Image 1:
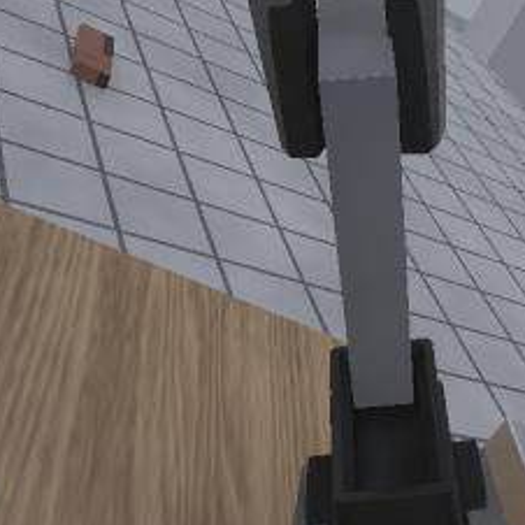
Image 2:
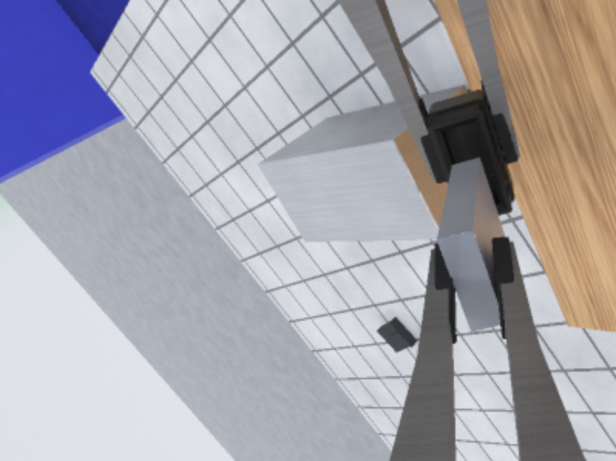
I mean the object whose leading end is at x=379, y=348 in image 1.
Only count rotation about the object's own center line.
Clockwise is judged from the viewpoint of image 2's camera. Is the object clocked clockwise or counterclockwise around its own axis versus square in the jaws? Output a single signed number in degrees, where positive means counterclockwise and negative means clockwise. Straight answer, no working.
12
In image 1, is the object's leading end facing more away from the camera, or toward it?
Away
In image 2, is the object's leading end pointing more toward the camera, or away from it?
Away
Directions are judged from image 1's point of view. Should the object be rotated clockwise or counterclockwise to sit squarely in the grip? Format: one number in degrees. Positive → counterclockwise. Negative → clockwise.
-12
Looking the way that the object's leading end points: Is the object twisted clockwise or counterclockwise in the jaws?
Counterclockwise
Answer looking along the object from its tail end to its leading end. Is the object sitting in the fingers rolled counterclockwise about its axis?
Yes
